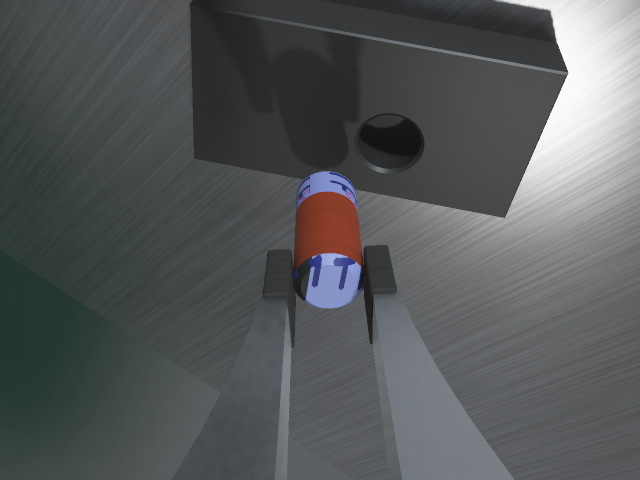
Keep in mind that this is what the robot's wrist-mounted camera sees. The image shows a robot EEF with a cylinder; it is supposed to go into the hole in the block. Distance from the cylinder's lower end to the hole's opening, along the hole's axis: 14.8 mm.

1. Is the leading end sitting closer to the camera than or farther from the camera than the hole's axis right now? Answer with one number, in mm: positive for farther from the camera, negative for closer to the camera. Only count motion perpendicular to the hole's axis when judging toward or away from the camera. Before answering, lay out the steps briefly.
Leading end at (326, 193), hole at (388, 144)
Gap along the axis ≈ 14.8 mm
Pushed straight in, it lands at (332, 167)
Its miss has a component of 31.8 px farther from the camera
Scale that way ≈ 2.65 px/mm
Offset = 31.8 / 2.65 = 12.0 mm
Final answer: +12.0

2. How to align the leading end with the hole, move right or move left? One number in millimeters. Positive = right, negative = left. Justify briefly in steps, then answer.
Leading end at (326, 193), hole at (388, 144)
Gap along the axis ≈ 14.8 mm
Pushed straight in, it lands at (332, 167)
Its miss has a component of 51.7 px left
Scale that way ≈ 3.13 px/mm
Offset = 51.7 / 3.13 = 16.5 mm
Final answer: +16.5

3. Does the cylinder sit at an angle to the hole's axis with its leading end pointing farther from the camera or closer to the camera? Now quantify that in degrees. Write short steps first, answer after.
Leading end at (326, 193)
30 mm back along its center line: (328, 253)
If it were straight, that would be at (310, 259)
The difference has a component of 8.3 px closer to the camera
At about 2.7 px/mm, that's 8.3 / 2.7 = 3.1 mm
Its tail end leans asin(3.1 / 30) = 6° that way, so its leading end points farther from the camera
Final answer: 6° farther

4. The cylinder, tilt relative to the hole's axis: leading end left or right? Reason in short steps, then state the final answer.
Leading end at (326, 193)
30 mm back along its center line: (328, 253)
If it were straight, that would be at (310, 259)
The difference has a component of 16.6 px right
At about 3.72 px/mm, that's 16.6 / 3.72 = 4.5 mm
Its tail end leans asin(4.5 / 30) = 9° that way, so its leading end points left
Final answer: left
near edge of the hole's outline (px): (394, 117)
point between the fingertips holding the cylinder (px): (328, 273)
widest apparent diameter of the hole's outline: 63 px
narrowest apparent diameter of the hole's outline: 54 px
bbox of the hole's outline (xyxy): [357, 116, 420, 170]
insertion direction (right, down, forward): [0.15, -0.65, 0.74]
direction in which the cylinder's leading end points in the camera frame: [-0.01, -0.59, 0.81]
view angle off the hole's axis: 32°
